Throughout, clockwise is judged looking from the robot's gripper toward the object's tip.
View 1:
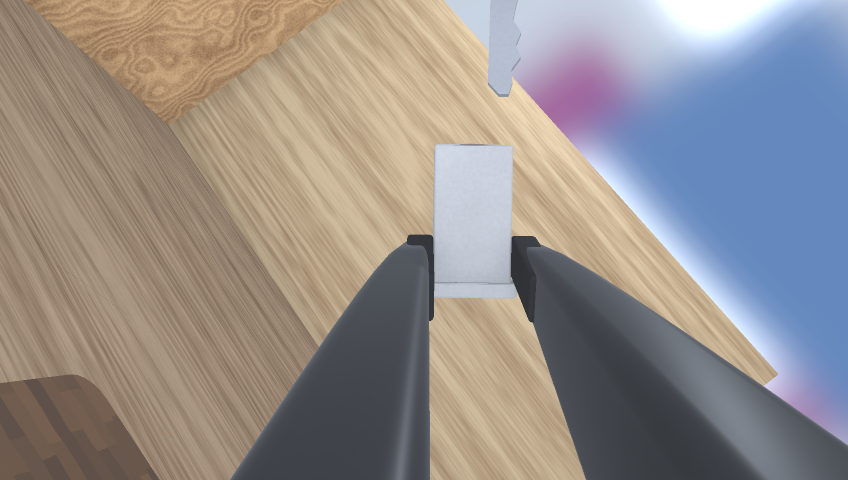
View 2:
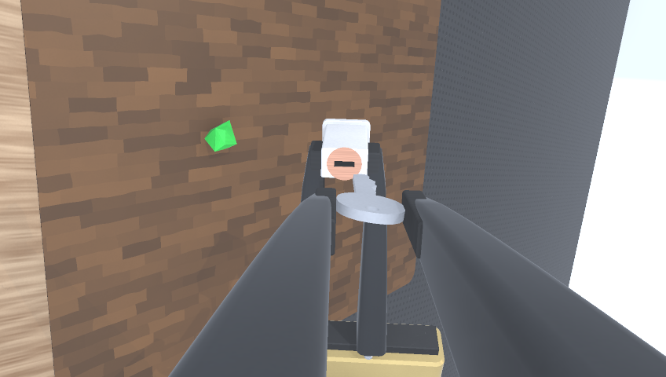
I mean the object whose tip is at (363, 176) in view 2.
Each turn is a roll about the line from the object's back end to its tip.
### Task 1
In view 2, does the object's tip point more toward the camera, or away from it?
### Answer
Away

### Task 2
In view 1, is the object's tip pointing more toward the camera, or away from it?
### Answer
Toward
